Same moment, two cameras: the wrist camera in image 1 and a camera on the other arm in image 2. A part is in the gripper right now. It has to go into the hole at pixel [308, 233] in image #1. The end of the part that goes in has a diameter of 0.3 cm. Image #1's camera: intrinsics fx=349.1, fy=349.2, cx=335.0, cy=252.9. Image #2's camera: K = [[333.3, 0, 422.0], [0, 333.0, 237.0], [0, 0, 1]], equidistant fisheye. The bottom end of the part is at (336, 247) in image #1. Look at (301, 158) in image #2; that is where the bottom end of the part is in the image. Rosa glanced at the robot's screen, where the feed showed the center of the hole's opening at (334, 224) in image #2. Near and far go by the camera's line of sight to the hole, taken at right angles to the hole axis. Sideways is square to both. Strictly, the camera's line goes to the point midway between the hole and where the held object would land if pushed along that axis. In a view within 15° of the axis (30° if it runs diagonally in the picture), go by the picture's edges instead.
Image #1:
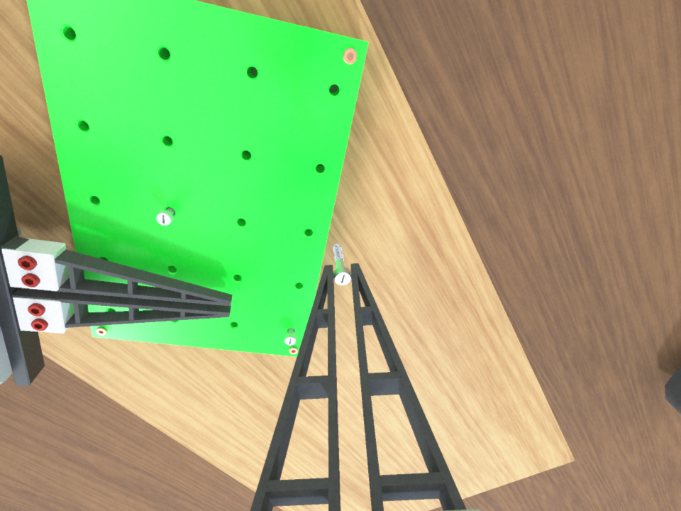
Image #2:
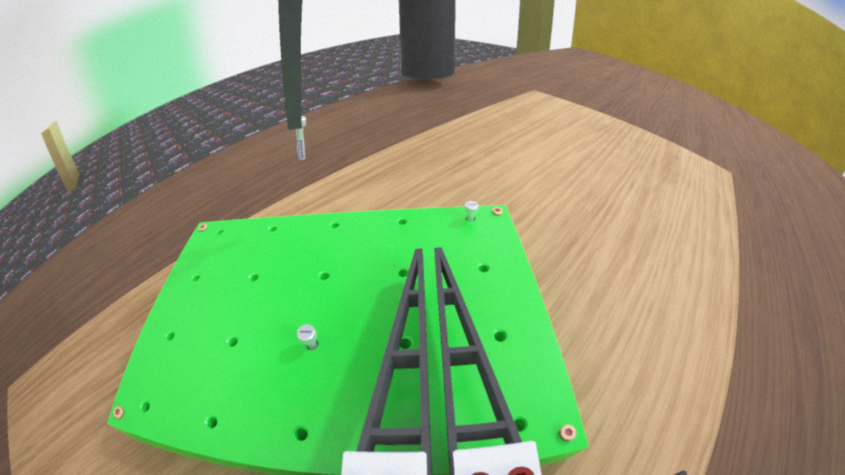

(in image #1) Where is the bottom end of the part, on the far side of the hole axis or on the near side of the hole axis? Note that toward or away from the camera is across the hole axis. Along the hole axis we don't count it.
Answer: Near side
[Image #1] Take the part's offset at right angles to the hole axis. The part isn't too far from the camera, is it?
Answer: No, it isn't.
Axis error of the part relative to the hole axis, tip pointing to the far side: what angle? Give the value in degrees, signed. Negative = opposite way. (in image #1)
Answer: -7
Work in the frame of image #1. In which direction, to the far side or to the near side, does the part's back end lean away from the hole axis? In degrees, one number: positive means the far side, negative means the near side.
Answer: +7
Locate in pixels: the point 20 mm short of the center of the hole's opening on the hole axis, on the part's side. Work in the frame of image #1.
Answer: (308, 256)
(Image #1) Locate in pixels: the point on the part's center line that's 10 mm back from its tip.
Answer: (340, 264)
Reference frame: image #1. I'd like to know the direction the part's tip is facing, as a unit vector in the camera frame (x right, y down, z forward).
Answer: [-0.11, -0.61, 0.79]
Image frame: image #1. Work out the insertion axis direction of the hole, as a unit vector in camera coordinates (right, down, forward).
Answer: [-0.06, -0.51, 0.86]
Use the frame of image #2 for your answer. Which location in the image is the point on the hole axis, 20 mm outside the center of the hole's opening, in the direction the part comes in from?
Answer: (326, 186)
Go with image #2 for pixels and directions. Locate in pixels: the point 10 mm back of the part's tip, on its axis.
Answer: (299, 135)
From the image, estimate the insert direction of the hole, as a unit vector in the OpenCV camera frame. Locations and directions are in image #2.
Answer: [0.01, 0.75, 0.66]
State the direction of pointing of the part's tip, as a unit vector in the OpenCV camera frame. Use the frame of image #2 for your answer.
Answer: [-0.09, 0.80, 0.60]
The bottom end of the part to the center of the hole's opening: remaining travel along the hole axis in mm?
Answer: 29.0 mm
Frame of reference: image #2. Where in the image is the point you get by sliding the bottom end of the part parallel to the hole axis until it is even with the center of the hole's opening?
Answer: (315, 213)
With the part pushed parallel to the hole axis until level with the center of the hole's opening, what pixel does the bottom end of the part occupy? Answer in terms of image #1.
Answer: (332, 214)
